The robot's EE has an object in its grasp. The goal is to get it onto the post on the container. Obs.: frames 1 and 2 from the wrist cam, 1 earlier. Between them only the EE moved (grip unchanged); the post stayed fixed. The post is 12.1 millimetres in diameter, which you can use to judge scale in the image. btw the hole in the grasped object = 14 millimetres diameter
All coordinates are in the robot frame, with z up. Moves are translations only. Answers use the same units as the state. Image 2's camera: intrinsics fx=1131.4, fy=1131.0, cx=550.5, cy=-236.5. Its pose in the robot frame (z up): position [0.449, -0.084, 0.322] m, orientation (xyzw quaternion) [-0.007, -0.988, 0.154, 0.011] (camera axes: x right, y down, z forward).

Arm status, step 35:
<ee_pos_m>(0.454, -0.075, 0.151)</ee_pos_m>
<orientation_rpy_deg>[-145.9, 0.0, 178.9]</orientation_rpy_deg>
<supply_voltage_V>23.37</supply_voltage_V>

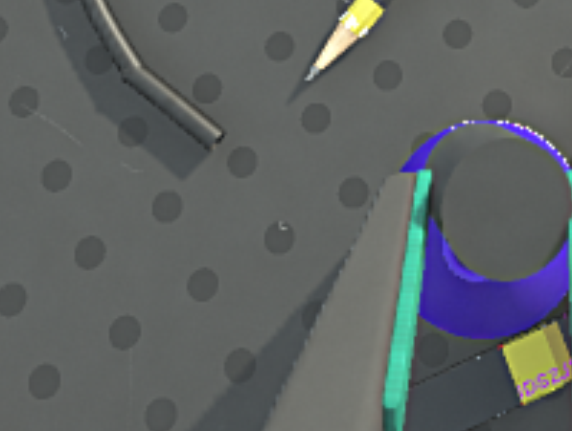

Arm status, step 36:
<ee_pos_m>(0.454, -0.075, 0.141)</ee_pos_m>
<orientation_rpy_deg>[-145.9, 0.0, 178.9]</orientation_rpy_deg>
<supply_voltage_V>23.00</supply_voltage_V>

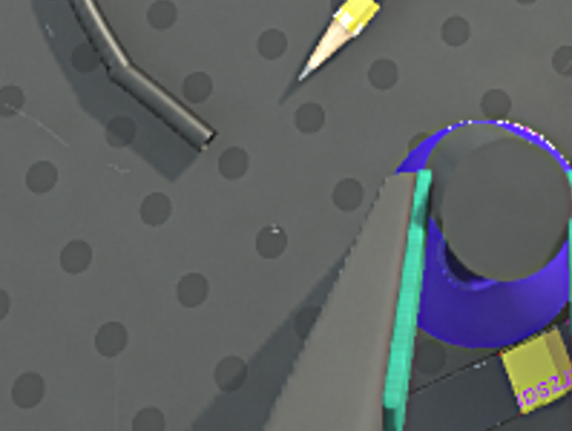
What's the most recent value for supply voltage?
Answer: 23.00 V
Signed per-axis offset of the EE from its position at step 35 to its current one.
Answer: (0.000, 0.000, -0.010)
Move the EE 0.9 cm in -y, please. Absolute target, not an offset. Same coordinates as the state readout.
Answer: (0.454, -0.084, 0.141)
